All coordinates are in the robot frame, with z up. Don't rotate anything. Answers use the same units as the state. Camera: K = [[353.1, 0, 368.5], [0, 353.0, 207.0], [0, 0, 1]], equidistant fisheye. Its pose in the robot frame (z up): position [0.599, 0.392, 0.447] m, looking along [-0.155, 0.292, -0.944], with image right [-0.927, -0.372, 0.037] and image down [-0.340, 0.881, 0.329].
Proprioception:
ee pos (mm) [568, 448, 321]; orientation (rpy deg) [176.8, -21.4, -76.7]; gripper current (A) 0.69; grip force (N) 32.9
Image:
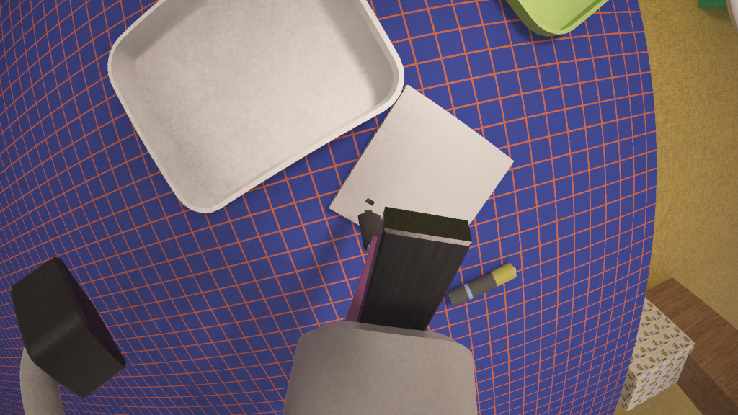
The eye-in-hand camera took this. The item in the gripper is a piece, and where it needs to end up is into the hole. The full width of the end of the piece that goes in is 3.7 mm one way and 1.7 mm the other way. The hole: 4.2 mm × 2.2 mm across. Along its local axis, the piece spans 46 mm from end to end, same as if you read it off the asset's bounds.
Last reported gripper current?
0.69 A

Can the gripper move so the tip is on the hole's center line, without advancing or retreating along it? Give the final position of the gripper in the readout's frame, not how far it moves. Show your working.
Now at [568, 448, 321]
Move by [-3, 2, 0]
x: 568 - 3 = 565
y: 448 + 2 = 450
z: 321 + 0 = 321
Final answer: [565, 450, 321]
